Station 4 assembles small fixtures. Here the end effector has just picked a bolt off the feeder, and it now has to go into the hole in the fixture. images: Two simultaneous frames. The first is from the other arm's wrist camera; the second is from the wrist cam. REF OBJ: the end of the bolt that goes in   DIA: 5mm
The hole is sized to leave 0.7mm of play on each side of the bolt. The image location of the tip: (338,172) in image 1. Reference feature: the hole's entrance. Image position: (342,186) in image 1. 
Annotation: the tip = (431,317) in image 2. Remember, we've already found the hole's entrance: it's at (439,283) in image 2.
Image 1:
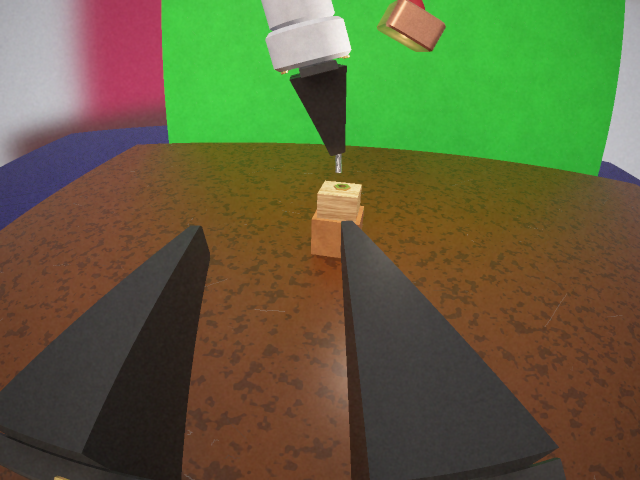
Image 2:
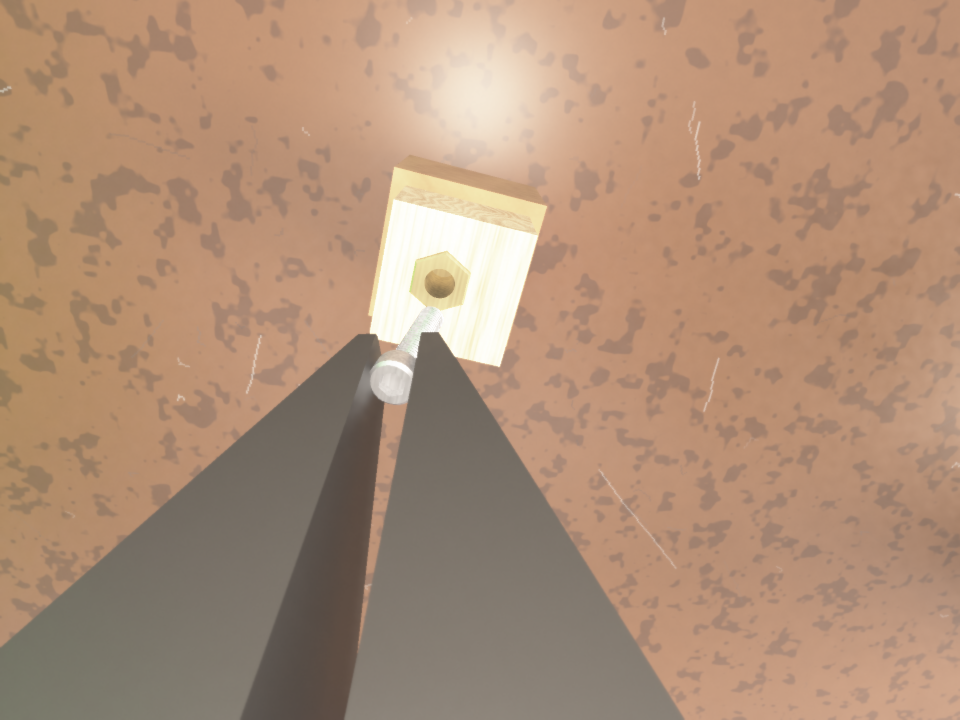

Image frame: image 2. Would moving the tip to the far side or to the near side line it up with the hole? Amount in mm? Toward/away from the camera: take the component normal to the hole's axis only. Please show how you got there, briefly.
Image 2: tip at (431,317), hole at (439,283)
Image 1: tip at (338,172), hole at (342,186)
Let g be the gap along the axis, d the offset away from image 2's camera, and s the offset to the right in image 2
s ≈ -0.1 mm
In image 2 it looks 6.7 mm out along the axis: 0.3 g + 0.95 d = 6.7
In image 1 it looks 10.7 mm out along the axis: 0.94 g + 0.04 d - 0.35 s = 10.7
Solving: g = 11.2 mm, d = 3.5 mm
Final answer: near side, 3.5 mm
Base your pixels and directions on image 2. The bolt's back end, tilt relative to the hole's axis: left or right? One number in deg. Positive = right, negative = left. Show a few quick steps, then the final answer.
Tip at (431,317)
20 mm back along its center line: (403,365)
If it were straight, that would be at (422,361)
The difference has a component of 17.6 px left
At about 6.25 px/mm, that's 17.6 / 6.25 = 2.8 mm
Its back end leans asin(2.8 / 20) = 8° that way, so its tip points right
Final answer: -8
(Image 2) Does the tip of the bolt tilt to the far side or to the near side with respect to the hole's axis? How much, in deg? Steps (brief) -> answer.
Tip at (431,317)
20 mm back along its center line: (403,365)
If it were straight, that would be at (422,361)
The difference has a component of 8.3 px to the far side
At about 5.58 px/mm, that's 8.3 / 5.58 = 1.5 mm
Its back end leans asin(1.5 / 20) = 4° that way, so its tip points to the near side
Final answer: near side, 4°
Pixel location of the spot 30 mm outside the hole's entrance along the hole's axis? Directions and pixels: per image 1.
(344,149)
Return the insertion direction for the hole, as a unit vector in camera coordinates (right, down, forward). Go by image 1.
[-0.03, 0.87, 0.49]
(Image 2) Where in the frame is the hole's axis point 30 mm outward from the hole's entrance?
(427,339)
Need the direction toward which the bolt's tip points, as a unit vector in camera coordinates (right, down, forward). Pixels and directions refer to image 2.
[0.15, -0.45, 0.88]
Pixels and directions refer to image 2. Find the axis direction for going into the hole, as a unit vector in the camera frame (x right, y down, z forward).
[0.00, -0.42, 0.91]
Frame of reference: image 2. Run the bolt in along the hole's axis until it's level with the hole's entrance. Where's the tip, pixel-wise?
(435,299)
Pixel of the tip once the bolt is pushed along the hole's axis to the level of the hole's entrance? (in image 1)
(337,185)
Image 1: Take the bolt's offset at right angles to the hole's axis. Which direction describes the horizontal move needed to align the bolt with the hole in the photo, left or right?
Right
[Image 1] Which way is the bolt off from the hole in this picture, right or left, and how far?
Left, 3.4 mm
